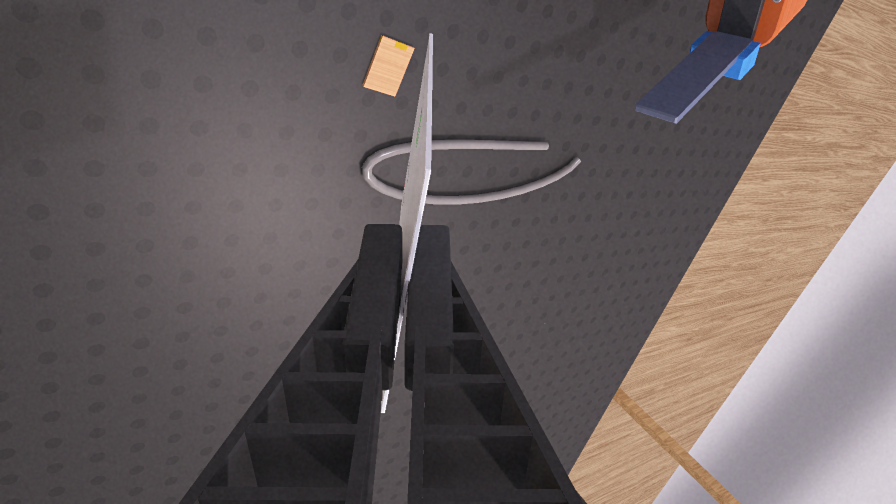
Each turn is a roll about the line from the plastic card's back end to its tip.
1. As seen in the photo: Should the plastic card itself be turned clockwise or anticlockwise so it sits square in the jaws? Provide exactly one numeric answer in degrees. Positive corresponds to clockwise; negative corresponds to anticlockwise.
-9
